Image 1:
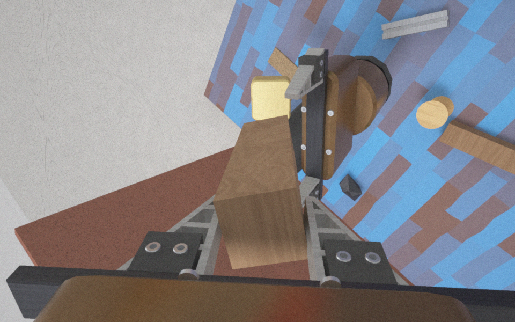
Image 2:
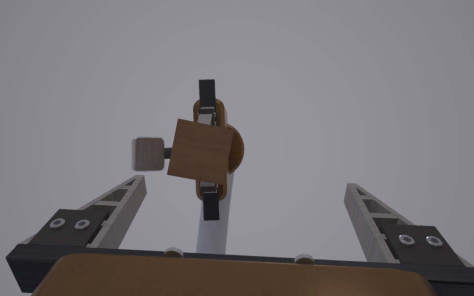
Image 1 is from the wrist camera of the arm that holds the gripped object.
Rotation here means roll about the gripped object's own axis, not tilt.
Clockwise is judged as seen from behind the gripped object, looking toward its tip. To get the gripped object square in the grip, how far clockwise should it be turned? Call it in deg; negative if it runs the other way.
13

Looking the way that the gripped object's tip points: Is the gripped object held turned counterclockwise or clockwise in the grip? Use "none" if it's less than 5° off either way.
Counterclockwise

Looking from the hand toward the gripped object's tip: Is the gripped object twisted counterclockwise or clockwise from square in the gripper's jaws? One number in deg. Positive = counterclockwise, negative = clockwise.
13
